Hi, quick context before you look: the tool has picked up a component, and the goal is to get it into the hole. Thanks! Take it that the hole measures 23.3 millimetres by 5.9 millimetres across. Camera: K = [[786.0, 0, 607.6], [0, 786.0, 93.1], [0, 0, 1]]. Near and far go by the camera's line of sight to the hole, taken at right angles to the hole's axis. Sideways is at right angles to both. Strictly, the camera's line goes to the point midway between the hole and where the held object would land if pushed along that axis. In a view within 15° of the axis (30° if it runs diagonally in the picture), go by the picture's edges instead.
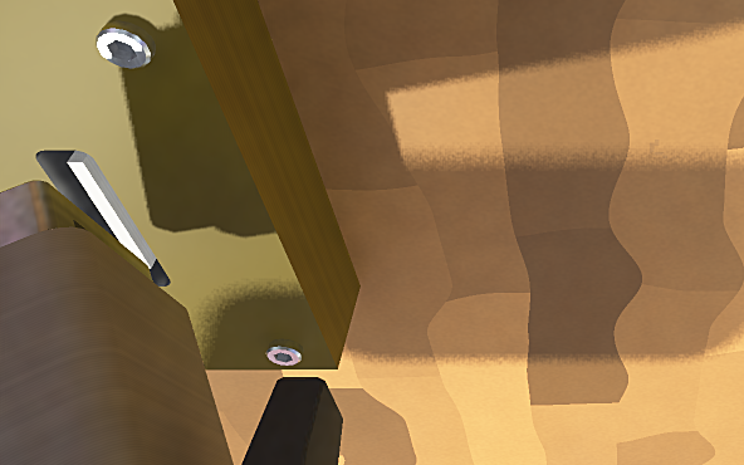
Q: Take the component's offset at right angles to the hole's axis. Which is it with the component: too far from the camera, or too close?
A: Too close to the camera, 7.4 mm.

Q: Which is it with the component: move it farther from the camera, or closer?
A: Move it farther from the camera, 7.4 mm.
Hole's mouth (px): (108, 224)
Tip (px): (73, 238)
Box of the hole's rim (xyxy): [36, 150, 169, 286]
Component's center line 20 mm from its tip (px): (120, 432)
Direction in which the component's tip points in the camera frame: [-0.49, -0.75, 0.43]
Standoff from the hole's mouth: 7.4 mm
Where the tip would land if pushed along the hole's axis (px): (109, 181)
